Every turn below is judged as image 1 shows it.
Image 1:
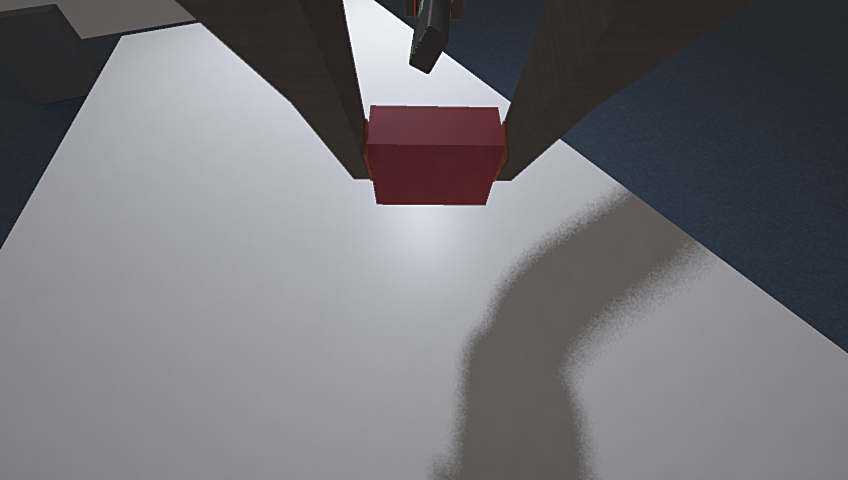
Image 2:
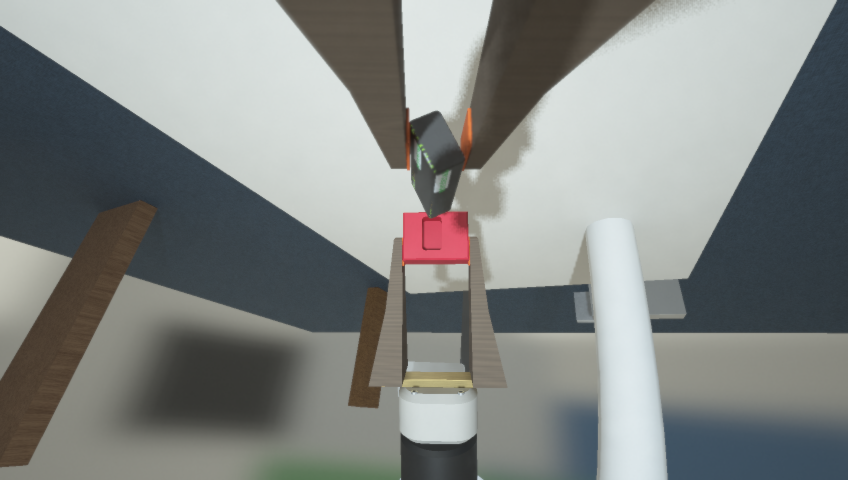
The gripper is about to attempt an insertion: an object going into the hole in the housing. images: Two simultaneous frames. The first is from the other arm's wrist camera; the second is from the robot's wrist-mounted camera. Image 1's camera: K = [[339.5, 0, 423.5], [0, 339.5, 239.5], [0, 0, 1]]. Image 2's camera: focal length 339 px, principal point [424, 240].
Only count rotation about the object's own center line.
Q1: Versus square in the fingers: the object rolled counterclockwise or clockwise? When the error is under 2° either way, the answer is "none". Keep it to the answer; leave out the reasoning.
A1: clockwise
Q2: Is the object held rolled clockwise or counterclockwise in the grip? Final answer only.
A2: clockwise
